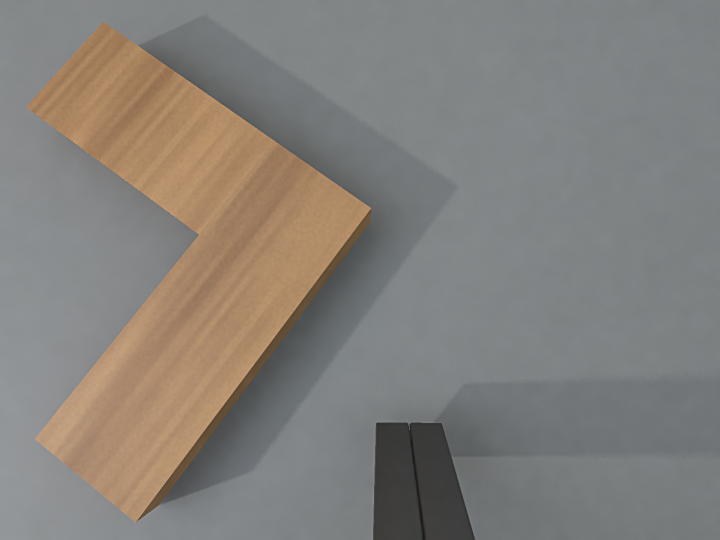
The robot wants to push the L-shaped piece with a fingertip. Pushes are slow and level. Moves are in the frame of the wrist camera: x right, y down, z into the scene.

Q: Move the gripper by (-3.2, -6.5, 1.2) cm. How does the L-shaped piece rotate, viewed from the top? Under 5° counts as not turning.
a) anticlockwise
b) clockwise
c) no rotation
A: a
